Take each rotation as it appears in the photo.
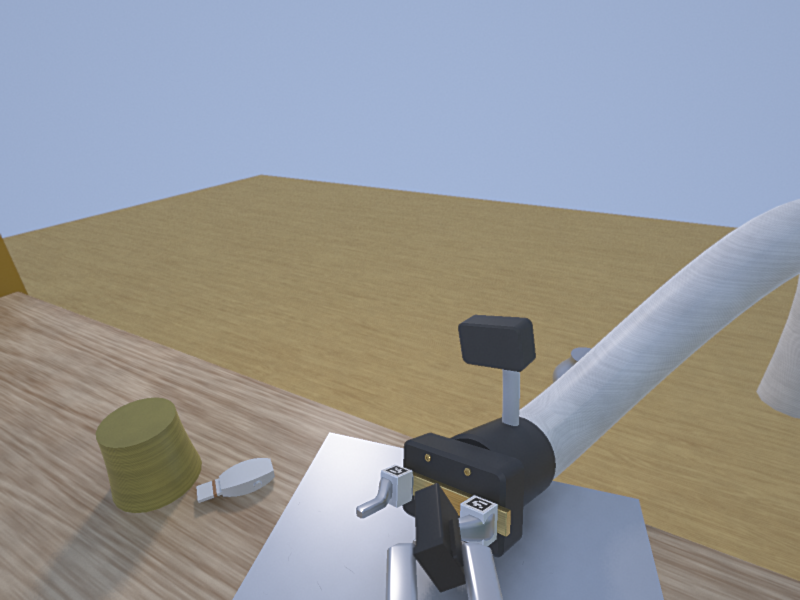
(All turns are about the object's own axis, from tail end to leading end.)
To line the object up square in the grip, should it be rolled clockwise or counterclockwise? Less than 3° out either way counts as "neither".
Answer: Clockwise
